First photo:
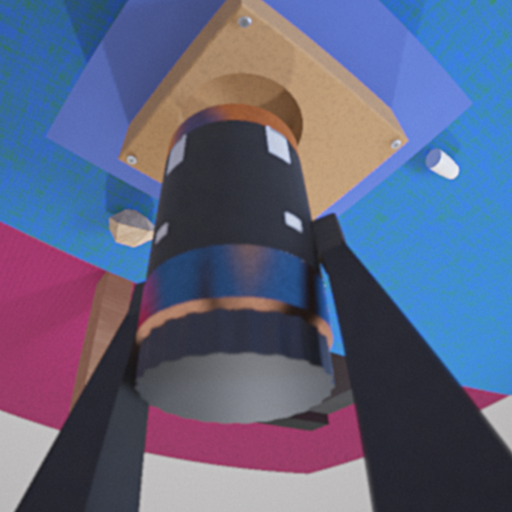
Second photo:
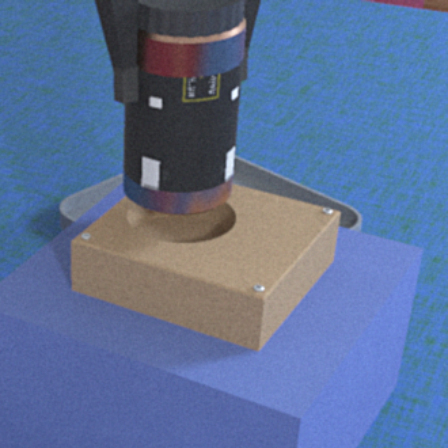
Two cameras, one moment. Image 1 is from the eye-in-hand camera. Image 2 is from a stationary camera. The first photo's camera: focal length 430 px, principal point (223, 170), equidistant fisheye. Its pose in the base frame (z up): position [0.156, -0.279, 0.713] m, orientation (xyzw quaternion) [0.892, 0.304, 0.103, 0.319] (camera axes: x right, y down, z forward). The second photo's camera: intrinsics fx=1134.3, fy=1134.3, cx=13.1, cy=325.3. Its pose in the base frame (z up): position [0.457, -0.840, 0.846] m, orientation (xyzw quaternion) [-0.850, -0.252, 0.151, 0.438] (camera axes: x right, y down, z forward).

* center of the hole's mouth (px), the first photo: (240, 129)
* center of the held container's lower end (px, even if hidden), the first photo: (232, 157)
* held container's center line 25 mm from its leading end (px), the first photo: (233, 196)
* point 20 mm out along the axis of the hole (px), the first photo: (242, 156)
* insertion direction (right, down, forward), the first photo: [0.01, -0.63, 0.78]
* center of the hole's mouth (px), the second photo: (181, 215)
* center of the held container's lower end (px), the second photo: (176, 190)
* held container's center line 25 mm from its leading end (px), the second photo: (179, 146)
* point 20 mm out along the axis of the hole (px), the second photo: (183, 181)
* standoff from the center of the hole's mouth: 16.7 mm
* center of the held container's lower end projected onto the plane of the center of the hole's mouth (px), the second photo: (175, 218)
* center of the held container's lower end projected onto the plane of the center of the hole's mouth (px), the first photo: (232, 135)
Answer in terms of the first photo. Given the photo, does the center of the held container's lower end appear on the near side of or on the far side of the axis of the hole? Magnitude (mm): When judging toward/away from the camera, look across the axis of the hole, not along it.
3.1 mm to the far side
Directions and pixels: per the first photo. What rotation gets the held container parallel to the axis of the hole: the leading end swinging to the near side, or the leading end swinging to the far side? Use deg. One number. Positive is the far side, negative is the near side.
0
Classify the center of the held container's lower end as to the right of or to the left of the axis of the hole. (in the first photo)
left
